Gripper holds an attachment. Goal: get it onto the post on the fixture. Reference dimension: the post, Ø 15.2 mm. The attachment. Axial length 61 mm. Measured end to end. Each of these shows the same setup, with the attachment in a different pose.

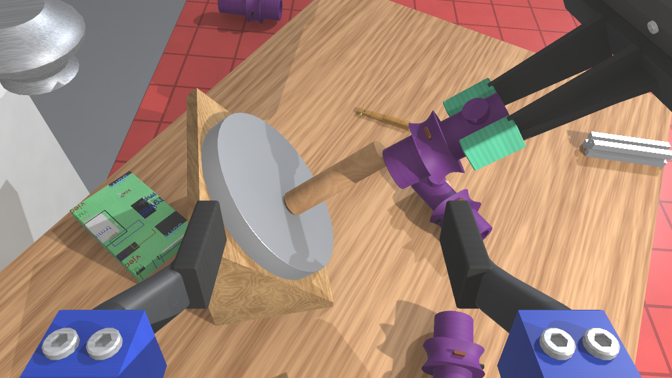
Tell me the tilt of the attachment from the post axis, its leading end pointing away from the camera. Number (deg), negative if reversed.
-1
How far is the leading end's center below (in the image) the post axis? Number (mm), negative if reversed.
+11
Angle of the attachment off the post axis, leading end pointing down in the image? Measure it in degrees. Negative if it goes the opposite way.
-2
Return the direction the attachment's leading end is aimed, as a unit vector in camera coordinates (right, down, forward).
[-0.84, 0.43, 0.34]

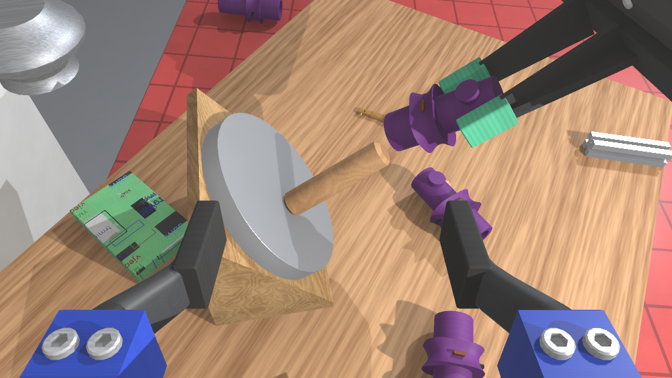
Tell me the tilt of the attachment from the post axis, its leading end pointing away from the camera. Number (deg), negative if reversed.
+14
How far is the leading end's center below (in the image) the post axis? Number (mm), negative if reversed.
-7
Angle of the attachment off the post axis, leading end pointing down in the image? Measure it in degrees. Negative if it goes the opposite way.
-10
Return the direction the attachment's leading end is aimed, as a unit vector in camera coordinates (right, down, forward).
[-0.80, 0.23, 0.55]

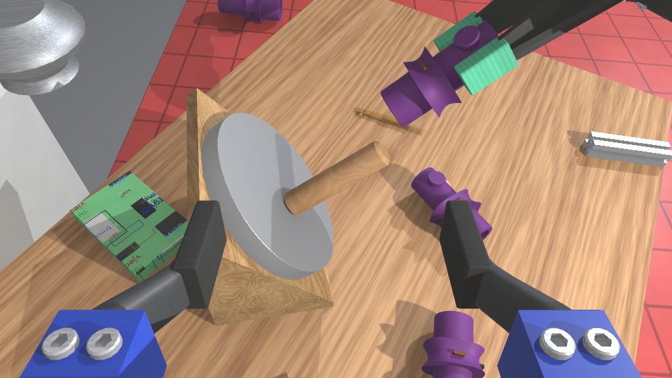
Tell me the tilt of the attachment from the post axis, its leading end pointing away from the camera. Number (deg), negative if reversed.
-4
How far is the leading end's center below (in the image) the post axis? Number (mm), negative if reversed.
-17
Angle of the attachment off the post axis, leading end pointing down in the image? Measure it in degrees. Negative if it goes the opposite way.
+3
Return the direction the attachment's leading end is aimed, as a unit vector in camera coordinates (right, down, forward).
[-0.80, 0.52, 0.29]

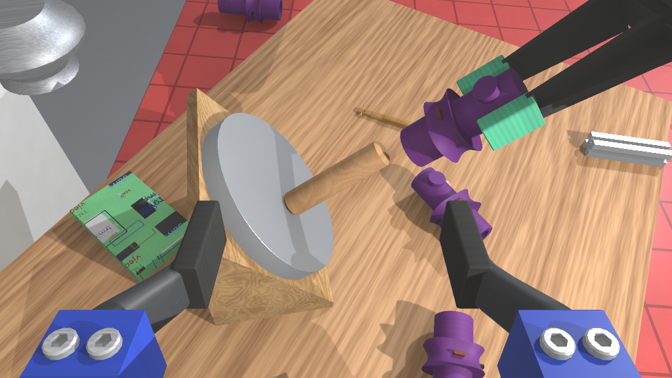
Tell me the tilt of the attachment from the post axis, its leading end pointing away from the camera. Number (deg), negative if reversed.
+14
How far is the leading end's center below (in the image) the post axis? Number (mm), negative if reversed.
+6
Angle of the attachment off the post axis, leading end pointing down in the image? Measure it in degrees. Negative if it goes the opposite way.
0
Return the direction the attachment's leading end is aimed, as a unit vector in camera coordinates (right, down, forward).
[-0.72, 0.40, 0.56]

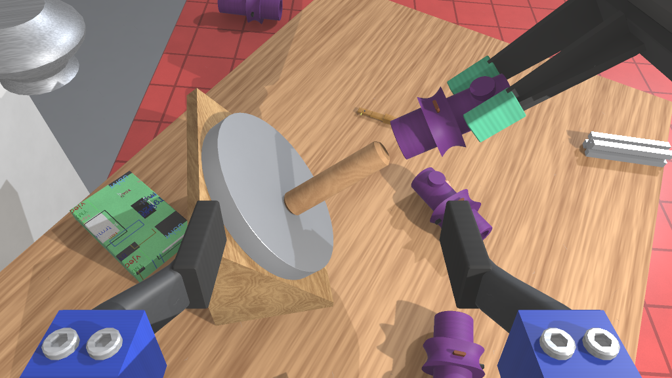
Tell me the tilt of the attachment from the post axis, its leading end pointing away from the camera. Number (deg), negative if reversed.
-6
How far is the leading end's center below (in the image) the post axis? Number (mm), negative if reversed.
-1
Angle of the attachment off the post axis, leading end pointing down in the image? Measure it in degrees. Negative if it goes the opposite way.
-7
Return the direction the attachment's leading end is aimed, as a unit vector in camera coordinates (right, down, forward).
[-0.89, 0.37, 0.25]

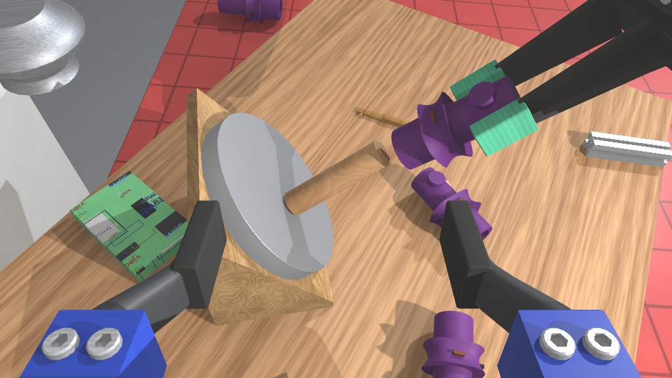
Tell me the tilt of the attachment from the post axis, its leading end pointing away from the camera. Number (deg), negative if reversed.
+10
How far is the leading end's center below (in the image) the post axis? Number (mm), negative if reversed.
+4
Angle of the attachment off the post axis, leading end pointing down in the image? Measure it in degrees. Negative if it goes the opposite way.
-4
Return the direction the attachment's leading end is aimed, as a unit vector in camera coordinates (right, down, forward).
[-0.78, 0.36, 0.51]

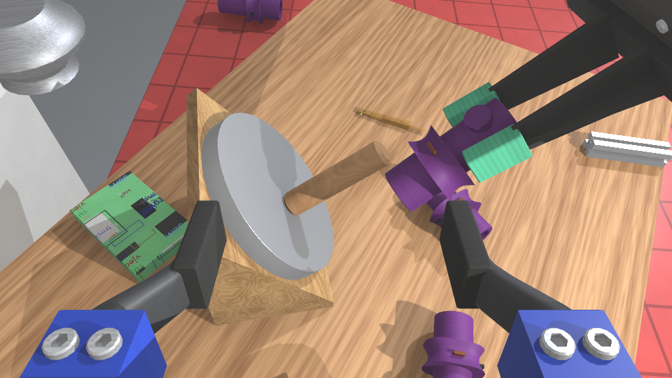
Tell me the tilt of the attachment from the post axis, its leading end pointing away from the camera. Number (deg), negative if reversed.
-7
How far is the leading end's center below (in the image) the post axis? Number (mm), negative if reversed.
+22
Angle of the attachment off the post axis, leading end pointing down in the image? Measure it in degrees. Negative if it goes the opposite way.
+7
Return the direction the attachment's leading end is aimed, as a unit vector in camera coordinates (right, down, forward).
[-0.79, 0.57, 0.22]

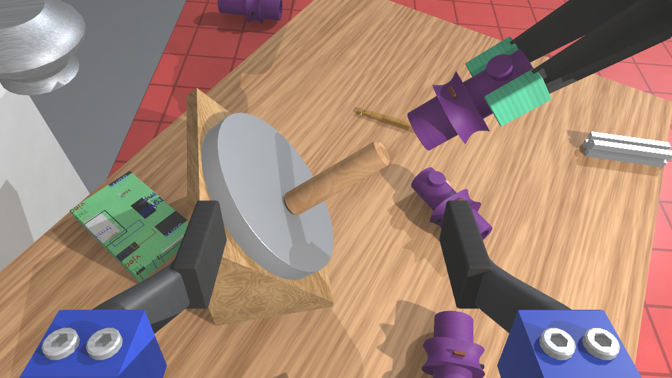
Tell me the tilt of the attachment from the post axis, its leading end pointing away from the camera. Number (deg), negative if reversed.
0
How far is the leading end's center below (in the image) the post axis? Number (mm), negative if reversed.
0
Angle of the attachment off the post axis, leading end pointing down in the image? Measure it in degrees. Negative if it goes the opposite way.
0
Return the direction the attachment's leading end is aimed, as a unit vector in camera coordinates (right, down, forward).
[-0.82, 0.46, 0.35]
